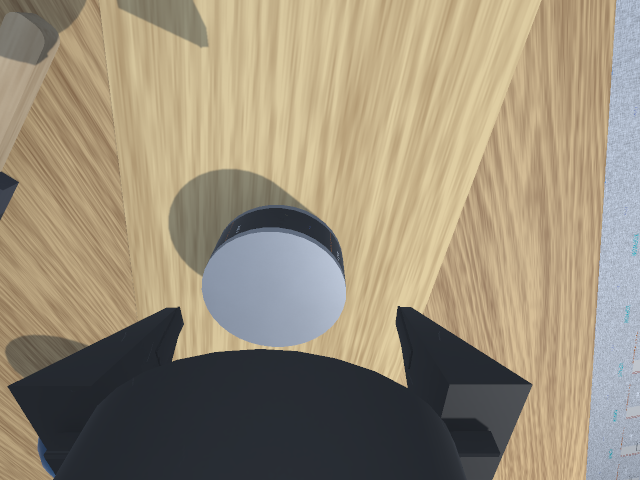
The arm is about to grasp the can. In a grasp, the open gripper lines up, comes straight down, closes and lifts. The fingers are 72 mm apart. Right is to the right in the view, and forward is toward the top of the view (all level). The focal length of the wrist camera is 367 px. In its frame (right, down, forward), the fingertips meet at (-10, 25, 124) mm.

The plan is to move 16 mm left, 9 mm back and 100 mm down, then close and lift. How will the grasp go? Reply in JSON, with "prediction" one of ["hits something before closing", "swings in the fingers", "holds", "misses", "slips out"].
{"prediction": "slips out"}
